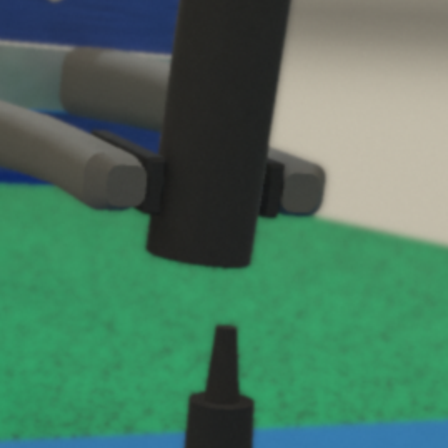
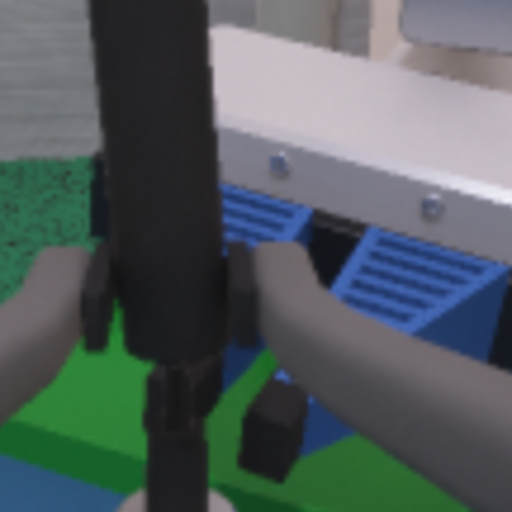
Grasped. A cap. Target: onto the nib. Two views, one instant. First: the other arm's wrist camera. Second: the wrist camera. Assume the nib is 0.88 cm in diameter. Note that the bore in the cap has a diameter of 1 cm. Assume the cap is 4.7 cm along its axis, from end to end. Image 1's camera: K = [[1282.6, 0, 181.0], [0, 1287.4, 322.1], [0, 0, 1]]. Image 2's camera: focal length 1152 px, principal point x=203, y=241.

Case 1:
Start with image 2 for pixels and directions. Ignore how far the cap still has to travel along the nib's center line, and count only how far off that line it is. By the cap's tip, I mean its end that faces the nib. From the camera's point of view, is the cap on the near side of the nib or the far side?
The near side.

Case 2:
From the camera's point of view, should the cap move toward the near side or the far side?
Toward the far side.

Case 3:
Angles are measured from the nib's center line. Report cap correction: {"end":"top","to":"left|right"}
{"end":"top","to":"right"}

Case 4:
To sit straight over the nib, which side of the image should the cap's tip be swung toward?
Left
